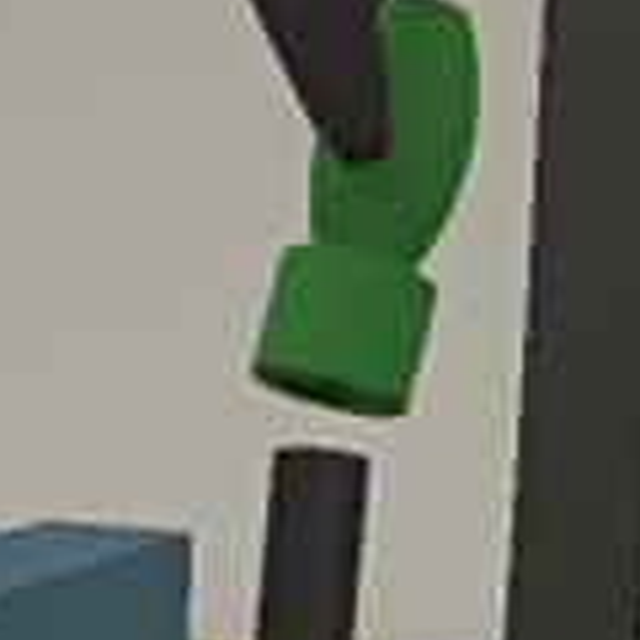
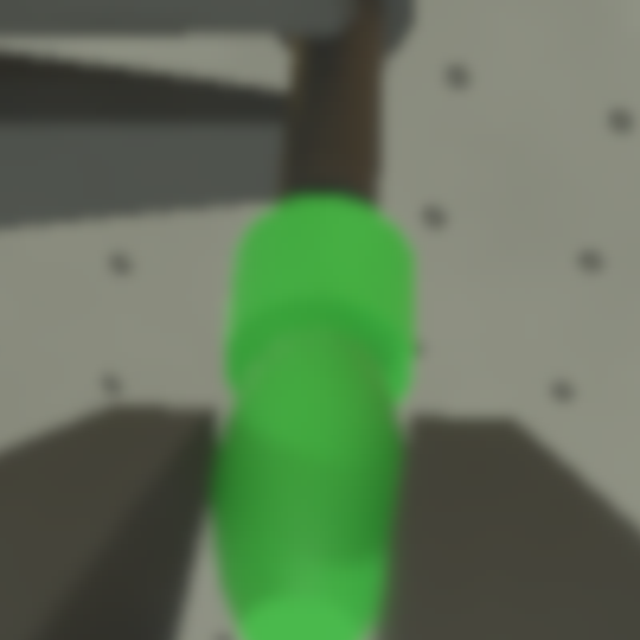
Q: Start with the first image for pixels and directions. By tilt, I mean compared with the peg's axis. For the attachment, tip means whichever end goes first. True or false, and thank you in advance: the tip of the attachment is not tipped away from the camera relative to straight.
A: False
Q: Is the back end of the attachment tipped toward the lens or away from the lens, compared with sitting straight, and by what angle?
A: Toward the lens, 1.9°
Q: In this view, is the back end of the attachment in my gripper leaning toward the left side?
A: No
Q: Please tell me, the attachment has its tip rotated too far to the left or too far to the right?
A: Too far to the left.
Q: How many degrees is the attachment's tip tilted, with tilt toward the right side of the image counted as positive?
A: -8.8°
